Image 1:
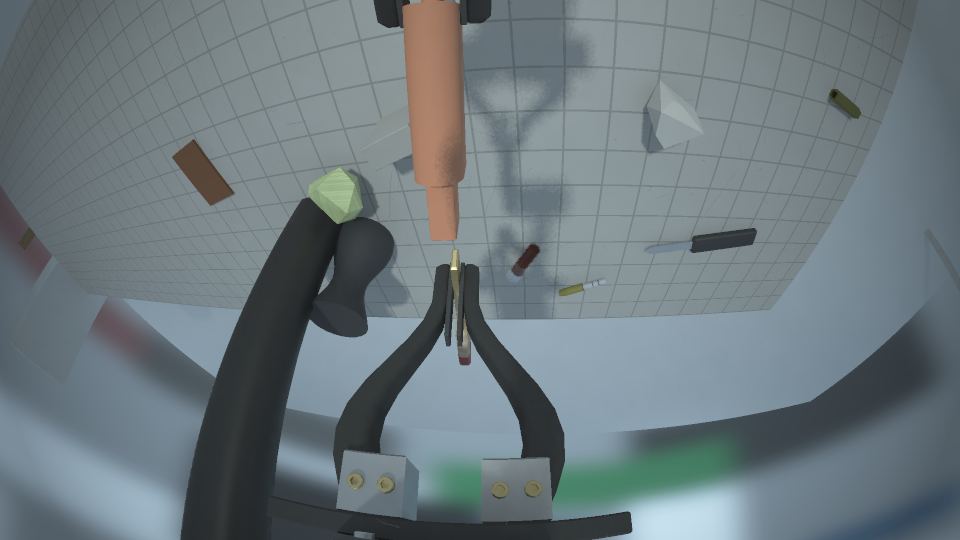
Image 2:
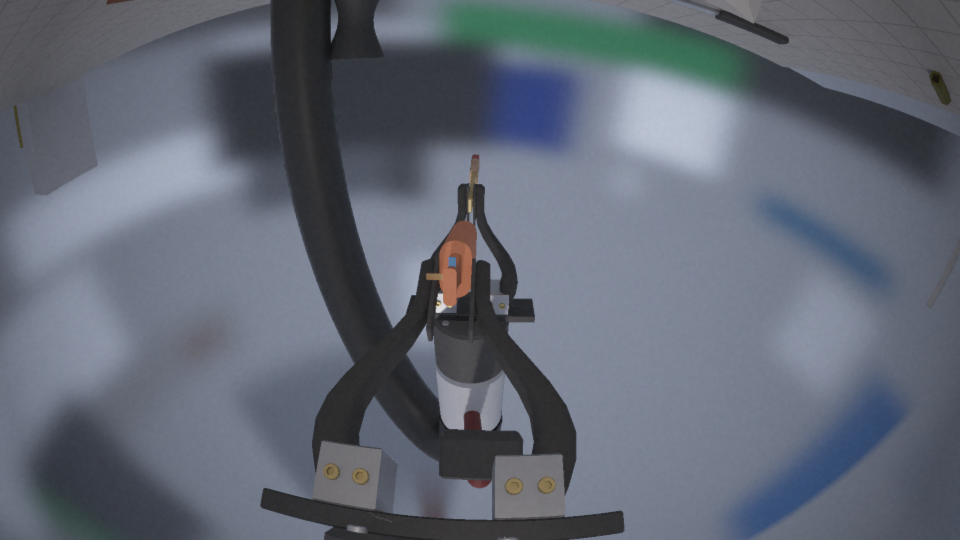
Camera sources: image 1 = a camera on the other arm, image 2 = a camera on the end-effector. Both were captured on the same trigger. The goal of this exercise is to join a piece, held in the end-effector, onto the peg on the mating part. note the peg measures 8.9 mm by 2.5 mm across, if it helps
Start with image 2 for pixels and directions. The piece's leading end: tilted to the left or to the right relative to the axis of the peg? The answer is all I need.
right
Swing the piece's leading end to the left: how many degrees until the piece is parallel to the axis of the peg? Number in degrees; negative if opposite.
3
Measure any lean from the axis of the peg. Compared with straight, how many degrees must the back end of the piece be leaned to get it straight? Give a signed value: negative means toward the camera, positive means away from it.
+18°
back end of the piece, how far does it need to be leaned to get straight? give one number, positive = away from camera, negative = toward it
+18°
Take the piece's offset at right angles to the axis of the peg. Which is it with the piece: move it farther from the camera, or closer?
Move it closer to the camera, 7.3 mm.
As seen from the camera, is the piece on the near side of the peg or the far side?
far
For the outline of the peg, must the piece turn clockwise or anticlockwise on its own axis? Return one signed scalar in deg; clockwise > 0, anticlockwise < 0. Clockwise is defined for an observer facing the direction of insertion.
0
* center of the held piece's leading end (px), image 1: [445, 229]
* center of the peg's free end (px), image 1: [454, 258]
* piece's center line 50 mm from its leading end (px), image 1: [435, 44]
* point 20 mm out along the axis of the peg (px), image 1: [450, 216]
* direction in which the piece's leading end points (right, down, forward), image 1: [0.01, 0.83, 0.56]
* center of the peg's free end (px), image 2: [470, 206]
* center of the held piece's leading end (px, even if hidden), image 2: [466, 235]
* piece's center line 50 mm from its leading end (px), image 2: [457, 262]
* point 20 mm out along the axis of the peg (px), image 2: [468, 222]
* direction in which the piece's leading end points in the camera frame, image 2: [0.02, -0.30, 0.95]
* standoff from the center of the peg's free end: 21.8 mm
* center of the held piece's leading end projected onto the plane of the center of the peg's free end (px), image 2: [468, 217]
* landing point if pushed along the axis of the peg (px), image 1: [451, 275]
